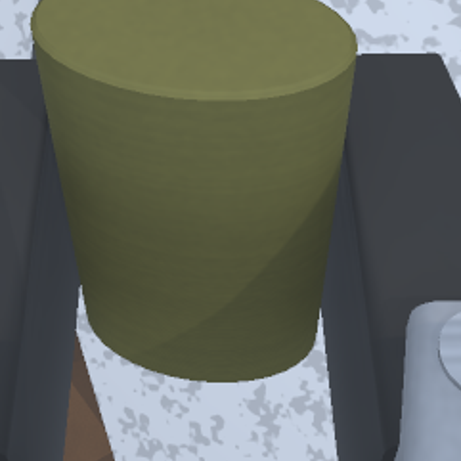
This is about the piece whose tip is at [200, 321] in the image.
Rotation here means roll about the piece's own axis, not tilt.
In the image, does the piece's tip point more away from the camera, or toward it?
Away

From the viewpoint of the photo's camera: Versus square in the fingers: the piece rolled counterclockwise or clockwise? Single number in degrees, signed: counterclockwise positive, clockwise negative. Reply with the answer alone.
-9
